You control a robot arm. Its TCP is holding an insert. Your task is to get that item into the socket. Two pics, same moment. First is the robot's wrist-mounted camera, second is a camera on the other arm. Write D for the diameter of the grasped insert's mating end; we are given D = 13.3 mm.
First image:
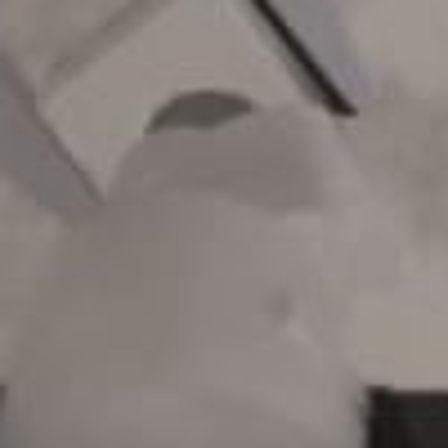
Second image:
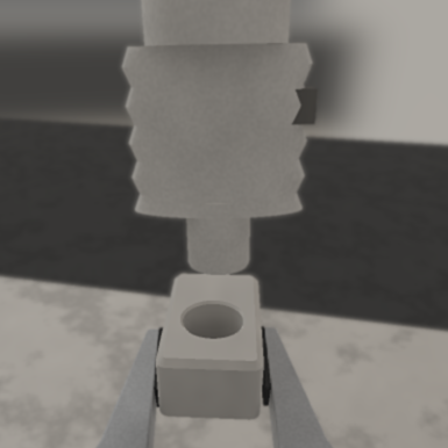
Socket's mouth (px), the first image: [208, 161]
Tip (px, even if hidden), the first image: [179, 192]
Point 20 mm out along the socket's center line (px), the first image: [196, 207]
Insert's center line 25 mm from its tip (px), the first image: [179, 277]
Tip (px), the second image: [218, 262]
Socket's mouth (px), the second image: [213, 318]
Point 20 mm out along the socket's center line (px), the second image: [213, 242]
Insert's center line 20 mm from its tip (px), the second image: [217, 170]
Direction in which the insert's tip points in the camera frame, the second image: [0.02, 0.89, 0.45]
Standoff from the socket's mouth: 15.9 mm
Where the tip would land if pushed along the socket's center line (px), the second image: [218, 322]
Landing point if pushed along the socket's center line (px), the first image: [190, 156]

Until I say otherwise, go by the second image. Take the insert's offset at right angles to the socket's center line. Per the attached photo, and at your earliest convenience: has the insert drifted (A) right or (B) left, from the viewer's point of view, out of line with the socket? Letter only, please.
A

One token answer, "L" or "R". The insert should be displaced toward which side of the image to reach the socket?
L

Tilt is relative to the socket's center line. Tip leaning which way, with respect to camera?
Toward the camera.

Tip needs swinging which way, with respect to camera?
Away from the camera.

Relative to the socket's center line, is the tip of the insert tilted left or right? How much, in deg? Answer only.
Right, 1 degree

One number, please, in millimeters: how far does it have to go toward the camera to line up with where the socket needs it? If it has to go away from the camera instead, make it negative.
-1.5 mm

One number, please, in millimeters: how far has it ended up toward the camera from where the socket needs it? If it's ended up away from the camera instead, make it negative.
+1.5 mm

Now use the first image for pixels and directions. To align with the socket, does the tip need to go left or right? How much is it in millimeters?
Right, 1.9 mm

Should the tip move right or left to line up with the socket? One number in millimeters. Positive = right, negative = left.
1.9
